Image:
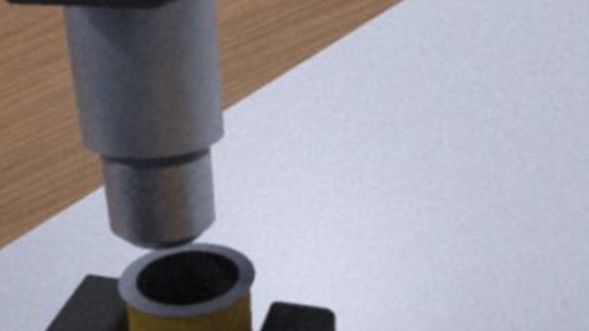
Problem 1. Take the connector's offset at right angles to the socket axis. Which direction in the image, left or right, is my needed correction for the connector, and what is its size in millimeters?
Right, 3 mm
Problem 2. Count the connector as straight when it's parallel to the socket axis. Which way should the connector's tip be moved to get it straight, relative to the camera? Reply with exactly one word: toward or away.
away
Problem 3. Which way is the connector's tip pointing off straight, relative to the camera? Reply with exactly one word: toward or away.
toward
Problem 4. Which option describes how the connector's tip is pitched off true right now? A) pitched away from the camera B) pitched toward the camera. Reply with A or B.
B
